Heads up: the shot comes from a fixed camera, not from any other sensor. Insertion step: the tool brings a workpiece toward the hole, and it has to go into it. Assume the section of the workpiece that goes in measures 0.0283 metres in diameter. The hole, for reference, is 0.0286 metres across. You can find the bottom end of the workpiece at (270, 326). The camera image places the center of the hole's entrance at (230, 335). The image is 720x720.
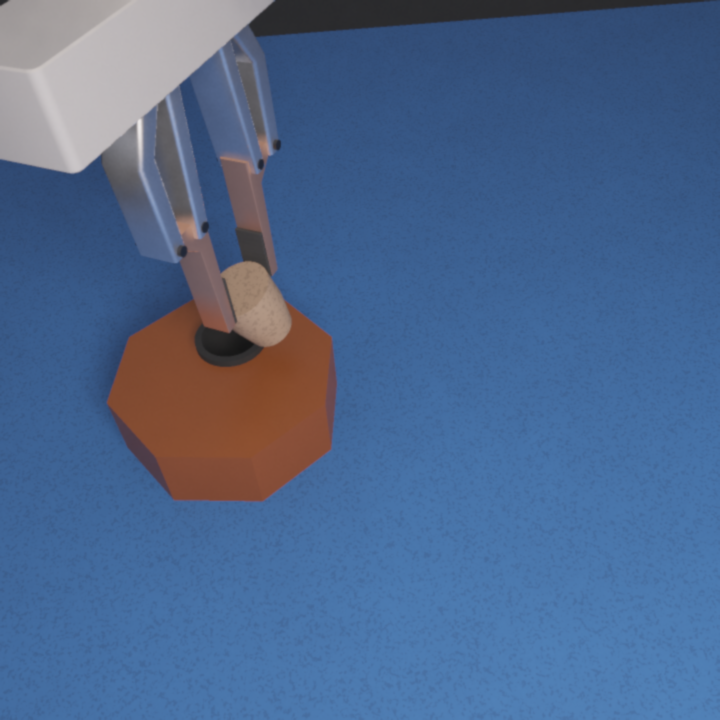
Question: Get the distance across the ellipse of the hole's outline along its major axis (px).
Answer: 59 px

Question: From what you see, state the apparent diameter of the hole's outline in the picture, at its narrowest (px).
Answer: 41 px

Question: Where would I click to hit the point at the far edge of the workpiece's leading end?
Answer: (265, 310)

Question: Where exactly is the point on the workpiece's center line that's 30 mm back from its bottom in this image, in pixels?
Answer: (240, 292)

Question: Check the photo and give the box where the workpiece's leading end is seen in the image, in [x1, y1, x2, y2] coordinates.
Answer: [250, 307, 291, 346]

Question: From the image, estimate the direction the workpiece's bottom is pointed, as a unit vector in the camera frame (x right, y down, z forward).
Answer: [0.35, 0.48, 0.80]

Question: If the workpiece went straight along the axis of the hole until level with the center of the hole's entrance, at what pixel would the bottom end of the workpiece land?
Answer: (273, 340)

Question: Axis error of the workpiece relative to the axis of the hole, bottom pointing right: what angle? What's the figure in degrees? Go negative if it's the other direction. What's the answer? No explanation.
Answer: +20

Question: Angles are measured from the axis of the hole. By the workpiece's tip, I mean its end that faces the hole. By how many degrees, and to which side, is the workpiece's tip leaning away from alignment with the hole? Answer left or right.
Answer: 20 degrees, right

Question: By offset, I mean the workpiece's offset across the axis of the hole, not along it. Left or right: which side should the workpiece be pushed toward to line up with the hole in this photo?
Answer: left

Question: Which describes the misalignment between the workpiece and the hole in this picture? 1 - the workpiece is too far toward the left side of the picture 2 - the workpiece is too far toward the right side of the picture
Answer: 2

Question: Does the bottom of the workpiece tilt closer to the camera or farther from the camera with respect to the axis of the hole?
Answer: Farther

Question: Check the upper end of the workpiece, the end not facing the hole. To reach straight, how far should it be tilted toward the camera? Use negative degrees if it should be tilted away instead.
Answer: -6°

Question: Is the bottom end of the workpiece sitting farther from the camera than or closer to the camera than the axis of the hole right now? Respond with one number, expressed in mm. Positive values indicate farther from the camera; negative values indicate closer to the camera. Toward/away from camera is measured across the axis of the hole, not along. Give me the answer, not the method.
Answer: -9.9
